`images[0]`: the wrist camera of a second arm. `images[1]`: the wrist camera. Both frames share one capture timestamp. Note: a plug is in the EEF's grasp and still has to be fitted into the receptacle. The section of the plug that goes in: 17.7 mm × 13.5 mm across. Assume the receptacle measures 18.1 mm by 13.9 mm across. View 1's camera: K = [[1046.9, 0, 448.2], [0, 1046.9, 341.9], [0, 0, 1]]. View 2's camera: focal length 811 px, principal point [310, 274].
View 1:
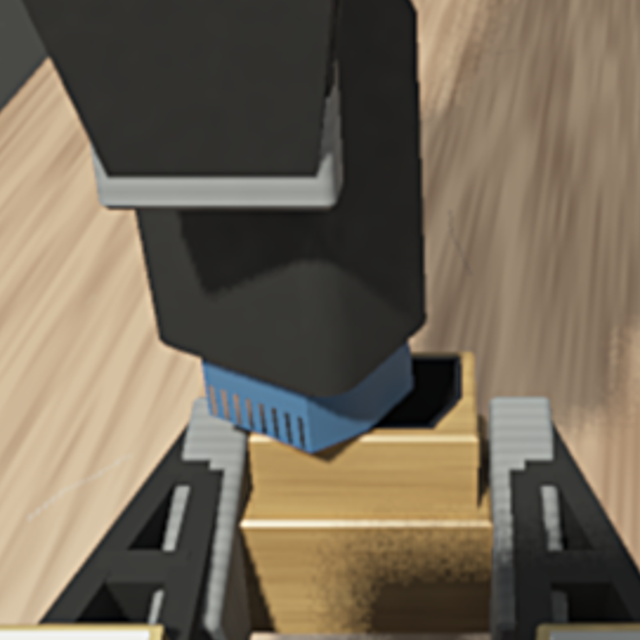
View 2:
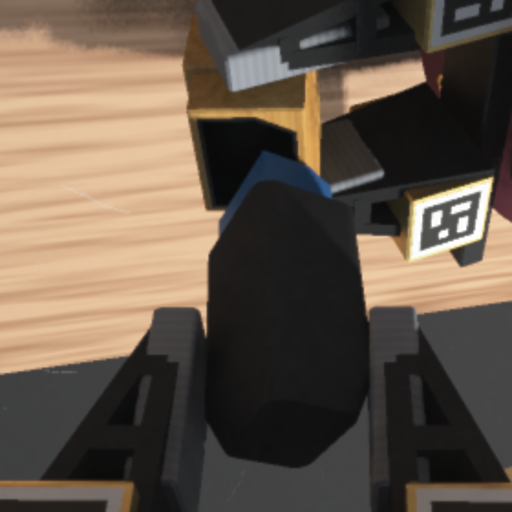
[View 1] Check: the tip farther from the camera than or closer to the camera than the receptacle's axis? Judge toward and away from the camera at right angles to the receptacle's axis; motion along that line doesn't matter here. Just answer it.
Closer
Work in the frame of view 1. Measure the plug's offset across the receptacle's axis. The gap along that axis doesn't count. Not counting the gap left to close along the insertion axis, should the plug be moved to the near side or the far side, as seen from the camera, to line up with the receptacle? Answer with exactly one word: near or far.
far
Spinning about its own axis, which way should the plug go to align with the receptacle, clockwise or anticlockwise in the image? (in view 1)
It should go anticlockwise.
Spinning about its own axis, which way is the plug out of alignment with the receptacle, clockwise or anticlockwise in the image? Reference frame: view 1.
It's out clockwise.
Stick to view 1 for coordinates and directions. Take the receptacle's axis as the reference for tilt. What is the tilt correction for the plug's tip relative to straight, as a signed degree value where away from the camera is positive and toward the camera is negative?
-5°
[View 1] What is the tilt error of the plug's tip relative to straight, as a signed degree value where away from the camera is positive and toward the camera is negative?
+5°
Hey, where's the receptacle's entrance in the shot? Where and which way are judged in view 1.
[369, 390]
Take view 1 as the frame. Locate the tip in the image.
[301, 399]
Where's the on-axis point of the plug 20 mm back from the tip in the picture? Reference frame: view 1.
[282, 218]
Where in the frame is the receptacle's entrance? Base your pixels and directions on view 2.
[251, 164]
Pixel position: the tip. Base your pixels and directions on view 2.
[277, 198]
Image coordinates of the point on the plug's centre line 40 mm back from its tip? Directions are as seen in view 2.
[288, 409]
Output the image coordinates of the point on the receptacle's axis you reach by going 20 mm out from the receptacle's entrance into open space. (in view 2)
[242, 258]
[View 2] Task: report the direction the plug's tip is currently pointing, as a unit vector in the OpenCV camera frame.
[-0.06, -0.78, 0.63]
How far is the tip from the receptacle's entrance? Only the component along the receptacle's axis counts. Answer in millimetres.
1 mm
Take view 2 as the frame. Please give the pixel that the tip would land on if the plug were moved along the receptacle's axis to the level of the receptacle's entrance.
[277, 193]
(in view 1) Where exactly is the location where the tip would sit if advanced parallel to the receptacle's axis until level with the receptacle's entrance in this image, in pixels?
[302, 409]
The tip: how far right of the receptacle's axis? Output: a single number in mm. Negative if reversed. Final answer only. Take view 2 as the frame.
5
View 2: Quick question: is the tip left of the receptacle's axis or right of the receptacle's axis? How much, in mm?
Right, 5 mm
